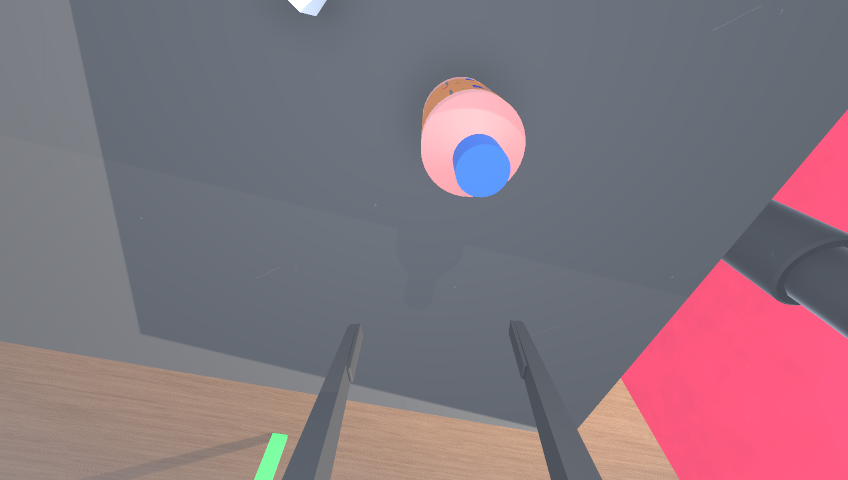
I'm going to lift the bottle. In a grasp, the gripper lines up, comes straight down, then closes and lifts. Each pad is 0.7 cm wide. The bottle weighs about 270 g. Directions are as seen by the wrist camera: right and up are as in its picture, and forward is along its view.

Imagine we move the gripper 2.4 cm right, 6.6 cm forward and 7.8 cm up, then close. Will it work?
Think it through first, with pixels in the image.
Open fingertips: (426, 160) and (523, 156)
Their height above the table: 12.6 cm
Way in: clear.
The fingers overlap it by 2.1 cm from their tips.
Width at the pads: 2.7 cm
Once gripped, the pads press on it head-on.
Weight: about 270 g
Center of mass: (466, 132), 0.1 cm horizontally from the middle of where it's gripped
The pads can hold that.
Answer: Yes
